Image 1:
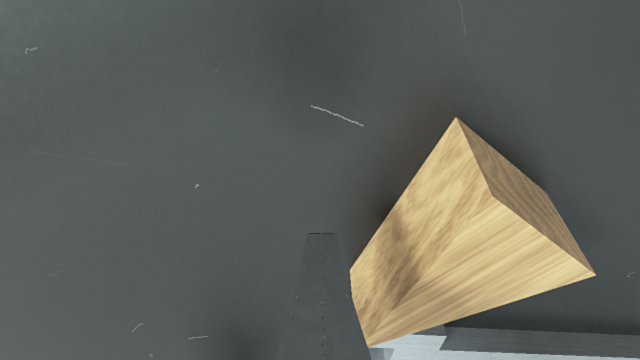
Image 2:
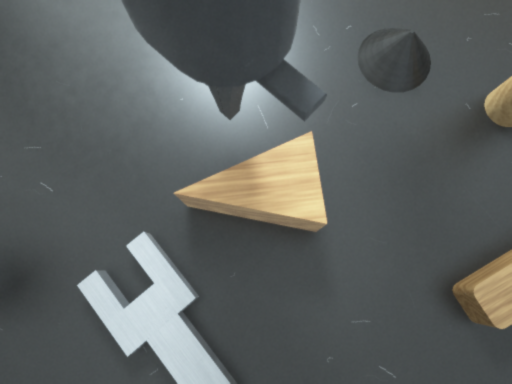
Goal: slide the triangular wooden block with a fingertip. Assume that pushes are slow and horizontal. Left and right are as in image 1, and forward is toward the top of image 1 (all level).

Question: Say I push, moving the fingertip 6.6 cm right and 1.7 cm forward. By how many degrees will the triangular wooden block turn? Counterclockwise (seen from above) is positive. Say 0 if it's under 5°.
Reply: -31

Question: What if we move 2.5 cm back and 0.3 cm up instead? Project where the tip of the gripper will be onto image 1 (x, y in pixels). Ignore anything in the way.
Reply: (321, 295)

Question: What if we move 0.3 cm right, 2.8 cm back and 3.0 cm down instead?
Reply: (327, 229)

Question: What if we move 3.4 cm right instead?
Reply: (431, 239)
